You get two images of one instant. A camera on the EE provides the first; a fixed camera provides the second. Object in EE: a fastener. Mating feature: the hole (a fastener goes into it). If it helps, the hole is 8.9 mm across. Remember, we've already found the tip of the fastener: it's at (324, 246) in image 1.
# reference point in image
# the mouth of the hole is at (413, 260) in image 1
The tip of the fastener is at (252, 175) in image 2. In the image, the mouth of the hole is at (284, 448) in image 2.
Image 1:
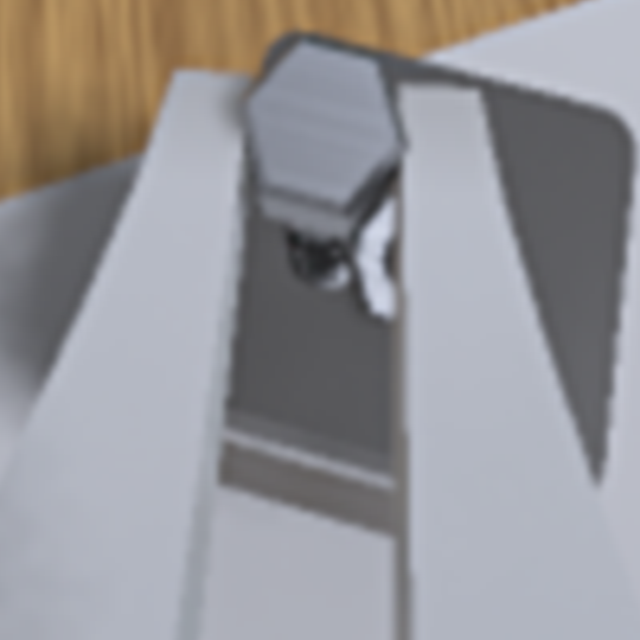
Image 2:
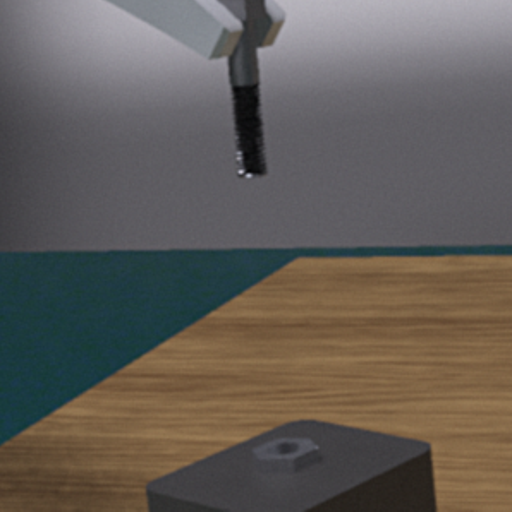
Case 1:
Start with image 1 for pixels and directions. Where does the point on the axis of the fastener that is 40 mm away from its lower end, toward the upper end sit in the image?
(322, 147)
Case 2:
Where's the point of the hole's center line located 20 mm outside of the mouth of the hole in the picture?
(421, 232)
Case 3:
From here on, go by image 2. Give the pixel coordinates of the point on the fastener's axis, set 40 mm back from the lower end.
(239, 21)
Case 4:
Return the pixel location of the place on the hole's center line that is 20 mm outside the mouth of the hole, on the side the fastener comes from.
(276, 372)
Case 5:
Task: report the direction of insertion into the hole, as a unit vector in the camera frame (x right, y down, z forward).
[0.09, 0.99, 0.13]
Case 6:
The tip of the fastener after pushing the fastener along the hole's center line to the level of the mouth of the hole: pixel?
(279, 428)
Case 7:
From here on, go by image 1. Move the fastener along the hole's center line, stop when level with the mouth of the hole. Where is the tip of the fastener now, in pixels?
(319, 340)
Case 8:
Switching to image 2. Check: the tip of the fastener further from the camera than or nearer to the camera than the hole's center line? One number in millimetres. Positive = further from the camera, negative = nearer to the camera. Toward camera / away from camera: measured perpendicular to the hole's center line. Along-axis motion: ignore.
16.5
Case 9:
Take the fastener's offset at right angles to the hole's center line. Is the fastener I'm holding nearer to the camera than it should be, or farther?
It's farther than it should be.
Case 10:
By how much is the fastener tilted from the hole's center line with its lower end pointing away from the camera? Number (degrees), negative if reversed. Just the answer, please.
0
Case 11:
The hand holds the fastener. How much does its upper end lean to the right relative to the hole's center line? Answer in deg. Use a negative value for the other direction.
1
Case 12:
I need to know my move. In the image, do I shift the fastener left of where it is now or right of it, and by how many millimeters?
Right of it, 0.7 mm
